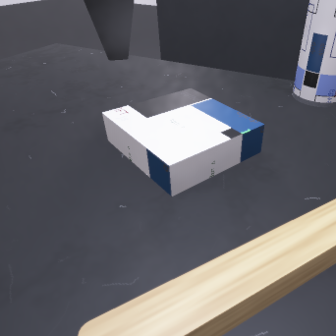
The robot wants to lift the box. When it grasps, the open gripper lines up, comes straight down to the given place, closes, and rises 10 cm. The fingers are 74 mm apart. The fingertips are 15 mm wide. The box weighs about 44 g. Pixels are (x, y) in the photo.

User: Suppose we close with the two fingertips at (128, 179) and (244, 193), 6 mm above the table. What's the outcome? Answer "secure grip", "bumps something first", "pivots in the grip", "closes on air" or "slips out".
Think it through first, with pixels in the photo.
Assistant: Way in: clear.
The fingers overlap it by 18 mm from their tips.
They meet a corner or a slope.
That's too steep for friction to hold.
Answer: slips out
